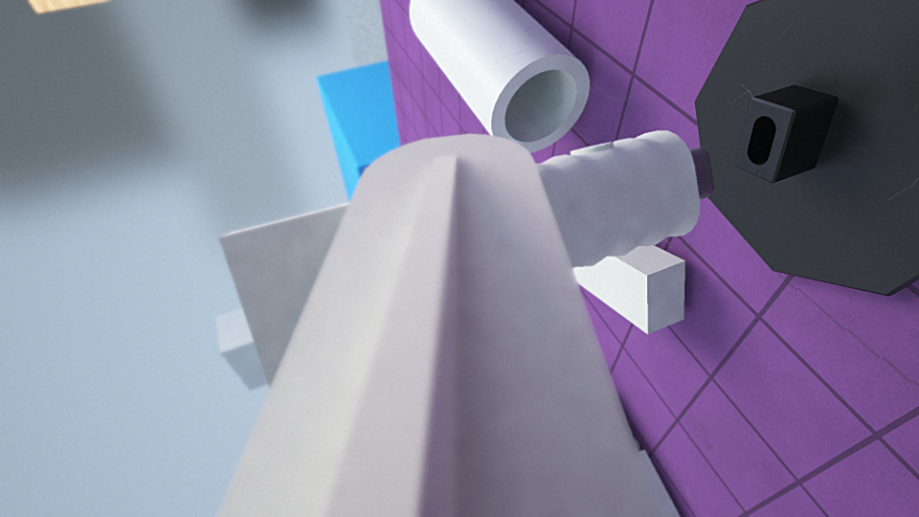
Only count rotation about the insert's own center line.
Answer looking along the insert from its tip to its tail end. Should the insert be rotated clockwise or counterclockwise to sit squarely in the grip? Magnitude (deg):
counterclockwise, 26.1°

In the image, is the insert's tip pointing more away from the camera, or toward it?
away
